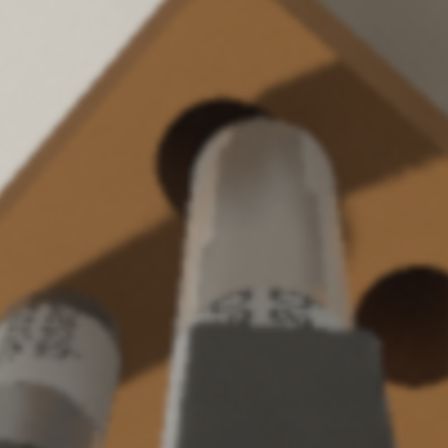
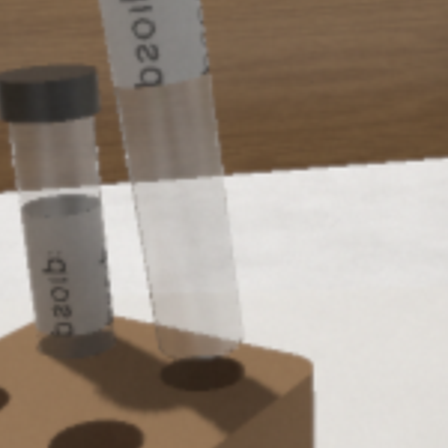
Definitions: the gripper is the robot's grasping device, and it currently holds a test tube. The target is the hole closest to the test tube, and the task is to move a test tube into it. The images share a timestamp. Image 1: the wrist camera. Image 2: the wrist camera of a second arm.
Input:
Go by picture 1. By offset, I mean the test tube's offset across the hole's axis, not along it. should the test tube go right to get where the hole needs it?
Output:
no

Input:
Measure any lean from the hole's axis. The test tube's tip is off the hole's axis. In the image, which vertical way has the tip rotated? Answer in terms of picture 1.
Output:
Up

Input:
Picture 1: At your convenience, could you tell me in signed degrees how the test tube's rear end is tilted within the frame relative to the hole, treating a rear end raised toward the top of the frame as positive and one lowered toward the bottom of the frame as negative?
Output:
-5°
